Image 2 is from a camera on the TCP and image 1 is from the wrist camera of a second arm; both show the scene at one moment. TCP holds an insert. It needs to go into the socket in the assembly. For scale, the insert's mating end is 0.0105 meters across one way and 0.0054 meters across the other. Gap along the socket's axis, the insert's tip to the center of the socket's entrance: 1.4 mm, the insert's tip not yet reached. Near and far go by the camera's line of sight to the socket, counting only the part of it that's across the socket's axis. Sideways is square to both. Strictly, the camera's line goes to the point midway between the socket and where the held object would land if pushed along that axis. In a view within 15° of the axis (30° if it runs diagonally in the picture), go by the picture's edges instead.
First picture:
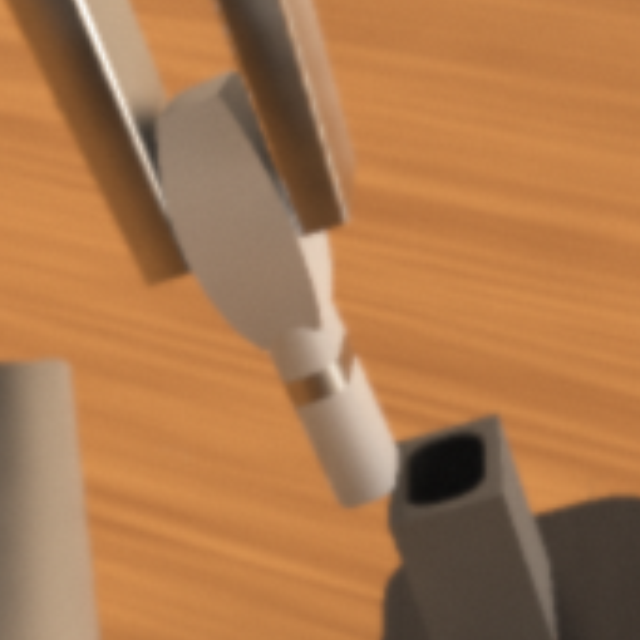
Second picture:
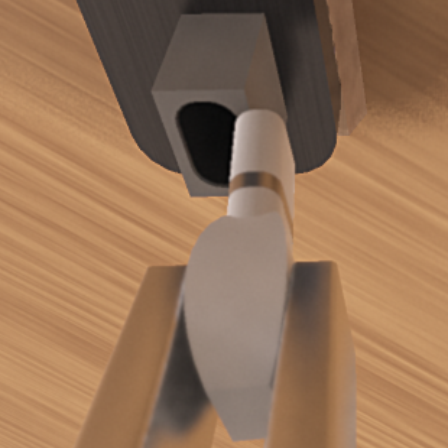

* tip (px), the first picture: (369, 480)
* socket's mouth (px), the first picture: (444, 467)
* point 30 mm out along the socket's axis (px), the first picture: (333, 155)
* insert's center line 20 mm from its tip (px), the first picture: (278, 278)
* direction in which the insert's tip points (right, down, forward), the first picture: [0.41, 0.84, 0.35]
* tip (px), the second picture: (266, 144)
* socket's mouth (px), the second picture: (215, 146)
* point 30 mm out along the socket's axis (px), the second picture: (161, 340)
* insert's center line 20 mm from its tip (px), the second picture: (258, 274)
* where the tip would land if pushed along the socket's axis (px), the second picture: (268, 136)
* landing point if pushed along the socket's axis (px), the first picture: (374, 493)

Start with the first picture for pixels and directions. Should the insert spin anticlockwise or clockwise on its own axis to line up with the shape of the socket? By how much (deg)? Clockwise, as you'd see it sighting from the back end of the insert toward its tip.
0°

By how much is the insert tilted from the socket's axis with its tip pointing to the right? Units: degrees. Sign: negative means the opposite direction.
3

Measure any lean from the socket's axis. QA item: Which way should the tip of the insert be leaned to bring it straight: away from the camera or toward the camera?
The tip should be leaned 5° away from the camera.

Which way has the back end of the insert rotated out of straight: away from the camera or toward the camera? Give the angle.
Away from the camera, 5°

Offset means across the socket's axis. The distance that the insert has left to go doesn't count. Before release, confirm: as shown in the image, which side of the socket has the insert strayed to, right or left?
Left

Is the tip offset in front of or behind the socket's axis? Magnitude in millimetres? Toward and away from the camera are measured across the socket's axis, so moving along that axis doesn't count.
0.1 mm in front
